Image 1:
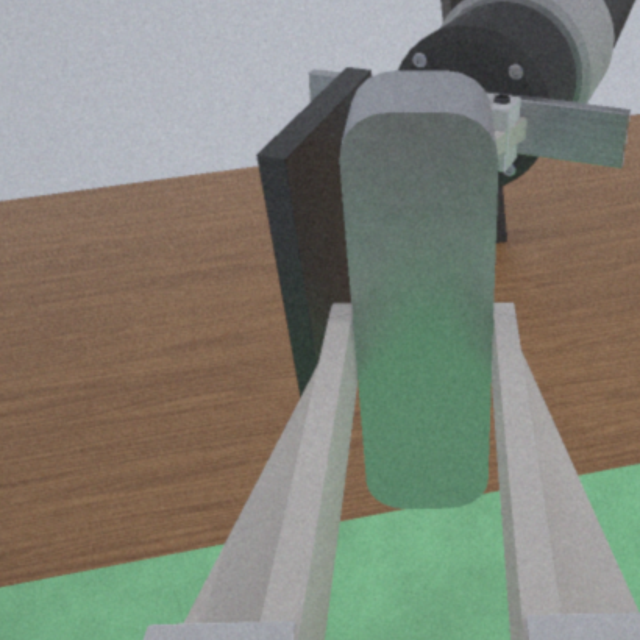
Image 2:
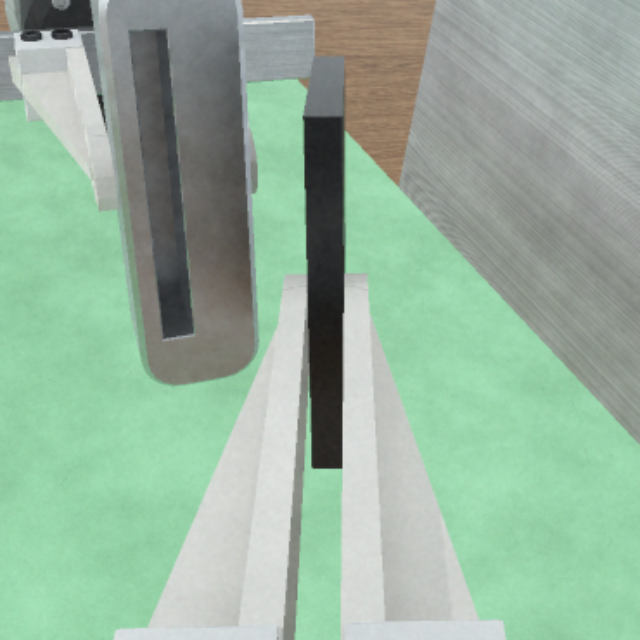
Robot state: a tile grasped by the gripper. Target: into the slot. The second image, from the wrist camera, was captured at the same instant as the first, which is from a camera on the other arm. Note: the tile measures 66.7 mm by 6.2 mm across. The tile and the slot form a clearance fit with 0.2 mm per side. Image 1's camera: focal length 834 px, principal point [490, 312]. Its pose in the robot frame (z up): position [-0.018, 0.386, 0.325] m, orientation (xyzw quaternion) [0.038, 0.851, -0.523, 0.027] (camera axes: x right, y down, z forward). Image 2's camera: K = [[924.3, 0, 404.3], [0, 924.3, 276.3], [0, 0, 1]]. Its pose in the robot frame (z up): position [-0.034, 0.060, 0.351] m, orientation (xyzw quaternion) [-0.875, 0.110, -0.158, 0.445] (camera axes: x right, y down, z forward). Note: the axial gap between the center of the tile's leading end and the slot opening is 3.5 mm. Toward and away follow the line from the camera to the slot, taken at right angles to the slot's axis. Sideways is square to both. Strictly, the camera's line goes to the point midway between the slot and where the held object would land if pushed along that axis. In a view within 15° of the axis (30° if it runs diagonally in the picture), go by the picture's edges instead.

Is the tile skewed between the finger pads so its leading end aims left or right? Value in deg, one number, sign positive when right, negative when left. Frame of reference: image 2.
0.0

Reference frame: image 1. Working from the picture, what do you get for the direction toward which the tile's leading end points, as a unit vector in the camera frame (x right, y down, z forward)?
[-0.26, 0.60, -0.75]

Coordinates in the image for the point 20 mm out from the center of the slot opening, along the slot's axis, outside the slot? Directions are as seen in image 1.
[447, 231]

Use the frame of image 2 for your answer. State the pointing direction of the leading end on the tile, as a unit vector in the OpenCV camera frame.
[-0.05, -0.42, 0.91]

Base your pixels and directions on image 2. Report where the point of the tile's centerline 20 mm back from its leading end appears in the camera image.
[329, 249]

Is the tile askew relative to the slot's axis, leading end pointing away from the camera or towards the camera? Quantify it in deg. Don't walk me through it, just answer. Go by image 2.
11.3° away

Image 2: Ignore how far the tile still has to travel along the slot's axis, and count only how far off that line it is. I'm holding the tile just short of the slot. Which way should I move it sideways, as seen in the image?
Left.

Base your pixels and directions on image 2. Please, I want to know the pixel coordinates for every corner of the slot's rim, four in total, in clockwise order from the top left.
[130, 32], [166, 30], [194, 334], [163, 339]

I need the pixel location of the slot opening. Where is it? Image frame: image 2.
[165, 197]

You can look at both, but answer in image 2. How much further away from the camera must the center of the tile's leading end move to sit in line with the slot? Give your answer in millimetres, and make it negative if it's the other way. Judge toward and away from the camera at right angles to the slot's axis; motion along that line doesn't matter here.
-19.1

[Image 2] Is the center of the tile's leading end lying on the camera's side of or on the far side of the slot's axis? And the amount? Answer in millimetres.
19.1 mm to the far side

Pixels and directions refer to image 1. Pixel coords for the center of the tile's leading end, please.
[293, 293]

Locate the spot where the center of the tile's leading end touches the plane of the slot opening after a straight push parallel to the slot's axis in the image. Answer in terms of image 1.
[290, 302]

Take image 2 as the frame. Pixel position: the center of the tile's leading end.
[331, 212]

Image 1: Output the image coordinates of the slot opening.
[448, 276]

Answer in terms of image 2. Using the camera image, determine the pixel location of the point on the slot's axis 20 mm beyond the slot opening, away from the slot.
[180, 240]

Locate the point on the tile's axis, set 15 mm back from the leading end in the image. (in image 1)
[321, 256]

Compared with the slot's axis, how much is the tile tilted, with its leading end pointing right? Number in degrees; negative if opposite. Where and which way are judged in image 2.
+14.6

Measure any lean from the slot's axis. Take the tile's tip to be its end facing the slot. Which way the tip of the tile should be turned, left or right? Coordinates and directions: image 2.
It should be turned to the left.

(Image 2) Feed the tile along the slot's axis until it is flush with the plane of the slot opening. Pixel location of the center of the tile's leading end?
[326, 206]

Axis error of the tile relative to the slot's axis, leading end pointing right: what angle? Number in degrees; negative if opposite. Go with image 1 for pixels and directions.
-16.8

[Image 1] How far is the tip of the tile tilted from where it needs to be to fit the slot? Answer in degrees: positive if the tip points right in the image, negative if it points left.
-16.8°

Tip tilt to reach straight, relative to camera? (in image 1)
7.6° toward the camera.

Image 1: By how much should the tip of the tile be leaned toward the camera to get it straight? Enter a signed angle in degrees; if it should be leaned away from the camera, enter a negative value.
7.6°

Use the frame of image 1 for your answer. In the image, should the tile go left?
No
